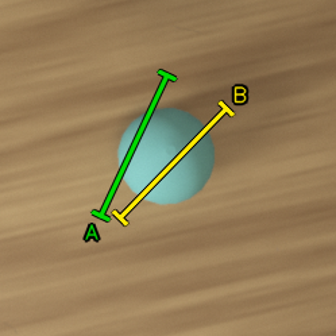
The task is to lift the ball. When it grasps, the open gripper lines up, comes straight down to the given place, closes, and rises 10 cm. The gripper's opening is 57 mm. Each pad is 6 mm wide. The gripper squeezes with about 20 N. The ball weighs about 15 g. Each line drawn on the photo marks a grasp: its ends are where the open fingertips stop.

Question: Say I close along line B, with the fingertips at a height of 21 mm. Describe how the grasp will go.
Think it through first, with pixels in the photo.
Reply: Open fingertips: [120, 217] and [226, 108]
Way in: clear.
The fingers overlap it by 15 mm from their tips.
Width at the pads: 35 mm
Once gripped, the pads press on it about 15° from head-on.
Weight: about 15 g
Center of mass: [166, 156], 4 mm horizontally from the middle of where it's gripped
The pads can hold that.
Answer: It's held firmly, and lifts cleanly.
